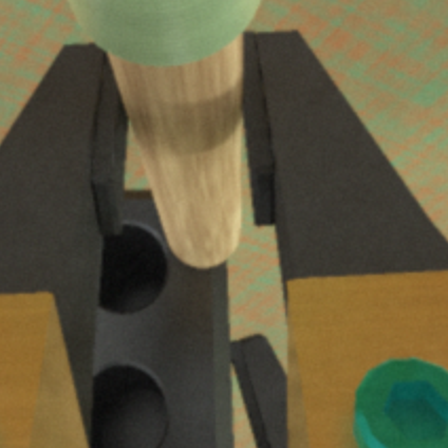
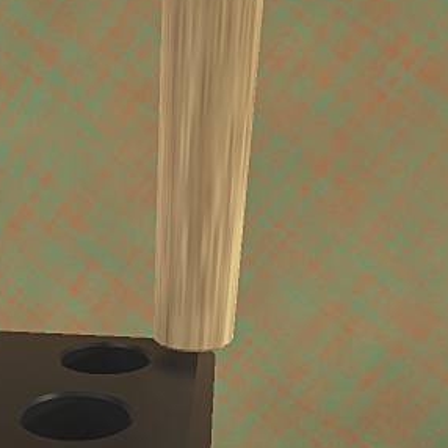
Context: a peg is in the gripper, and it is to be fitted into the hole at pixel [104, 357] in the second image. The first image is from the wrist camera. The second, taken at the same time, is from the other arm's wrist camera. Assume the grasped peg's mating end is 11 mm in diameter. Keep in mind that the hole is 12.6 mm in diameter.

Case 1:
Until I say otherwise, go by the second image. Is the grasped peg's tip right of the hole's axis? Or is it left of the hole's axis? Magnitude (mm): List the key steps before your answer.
Tip at [192, 339], hole at [104, 357]
Gap along the axis ≈ 1.7 mm
Pushed straight in, it lands at [191, 351]
Its miss has a component of 86.4 px right
Scale that way ≈ 7.07 px/mm
Offset = 86.4 / 7.07 = 12.2 mm
=> right, 12.2 mm

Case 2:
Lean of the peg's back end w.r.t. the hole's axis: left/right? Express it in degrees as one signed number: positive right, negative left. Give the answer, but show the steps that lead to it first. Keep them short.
Tip at [192, 339]
30 mm back along its center line: [206, 102]
If it were straight, that would be at [211, 101]
The difference has a component of 6.0 px left
At about 8.59 px/mm, that's 6.0 / 8.59 = 0.7 mm
Its back end leans asin(0.7 / 30) = 1° that way, so its tip points right
=> -1

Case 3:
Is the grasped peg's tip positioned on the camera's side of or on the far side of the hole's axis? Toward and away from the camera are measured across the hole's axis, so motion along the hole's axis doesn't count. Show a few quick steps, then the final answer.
The second image: tip at [192, 339], hole at [104, 357]
The first image: tip at [203, 229], hole at [124, 265]
Let g be the gap along the axis, d the offset away from the second image's camera, and s the offset to the right in the second image
s ≈ 12.2 mm
In the second image it looks 2.5 mm out along the axis: 0.94 g + 0.34 d - 0.02 s = 2.5
In the first image it looks -0.2 mm out along the axis: 0.25 g + 0.92 d - 0.31 s = -0.2
Solving: g = 1.7 mm, d = 3.4 mm
=> far side

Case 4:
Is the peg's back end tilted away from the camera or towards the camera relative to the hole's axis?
towards
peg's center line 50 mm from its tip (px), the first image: [184, 103]
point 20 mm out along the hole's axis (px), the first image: [109, 227]
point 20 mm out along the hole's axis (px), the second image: [106, 209]
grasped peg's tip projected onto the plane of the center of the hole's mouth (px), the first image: [203, 233]
